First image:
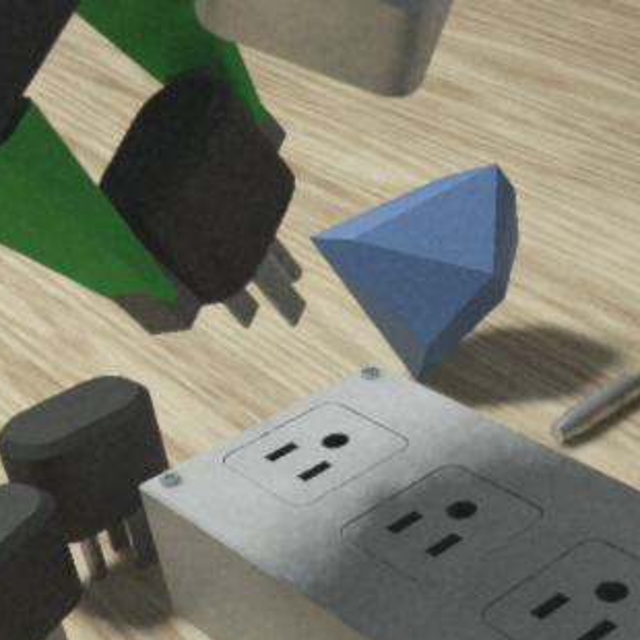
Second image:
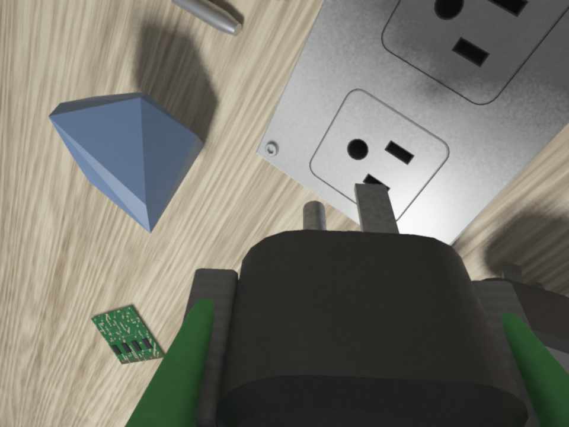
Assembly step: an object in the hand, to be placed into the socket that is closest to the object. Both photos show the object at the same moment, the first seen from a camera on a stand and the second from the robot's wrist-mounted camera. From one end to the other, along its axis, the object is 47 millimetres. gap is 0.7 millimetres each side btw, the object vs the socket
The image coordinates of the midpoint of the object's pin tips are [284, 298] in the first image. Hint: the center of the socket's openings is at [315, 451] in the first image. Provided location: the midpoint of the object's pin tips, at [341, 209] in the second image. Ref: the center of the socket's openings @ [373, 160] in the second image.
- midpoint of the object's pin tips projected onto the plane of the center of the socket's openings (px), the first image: [317, 460]
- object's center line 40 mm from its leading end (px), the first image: [177, 167]
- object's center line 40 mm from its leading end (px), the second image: [362, 388]
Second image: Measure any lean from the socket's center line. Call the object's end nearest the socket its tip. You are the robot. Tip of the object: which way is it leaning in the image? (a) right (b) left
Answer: b
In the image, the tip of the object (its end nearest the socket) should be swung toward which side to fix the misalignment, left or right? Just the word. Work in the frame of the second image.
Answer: right
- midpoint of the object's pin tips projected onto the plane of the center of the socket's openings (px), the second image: [385, 155]
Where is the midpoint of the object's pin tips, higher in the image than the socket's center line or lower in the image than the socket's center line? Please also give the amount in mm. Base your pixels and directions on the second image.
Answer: higher, 2.0 mm
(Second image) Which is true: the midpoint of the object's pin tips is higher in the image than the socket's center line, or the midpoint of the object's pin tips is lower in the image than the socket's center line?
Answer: higher
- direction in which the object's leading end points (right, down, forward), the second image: [0.03, -0.62, 0.78]
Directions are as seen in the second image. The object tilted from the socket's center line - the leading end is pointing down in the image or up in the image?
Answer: up
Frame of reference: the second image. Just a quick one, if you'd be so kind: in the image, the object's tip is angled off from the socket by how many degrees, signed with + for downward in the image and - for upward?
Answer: -12.5°
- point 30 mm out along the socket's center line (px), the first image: [293, 339]
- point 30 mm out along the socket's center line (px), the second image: [342, 194]
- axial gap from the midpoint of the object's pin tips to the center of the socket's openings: 42.2 mm
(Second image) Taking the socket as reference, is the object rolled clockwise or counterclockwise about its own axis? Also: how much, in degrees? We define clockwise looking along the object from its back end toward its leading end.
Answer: counterclockwise, 22.2°
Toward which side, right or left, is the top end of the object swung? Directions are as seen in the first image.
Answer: left
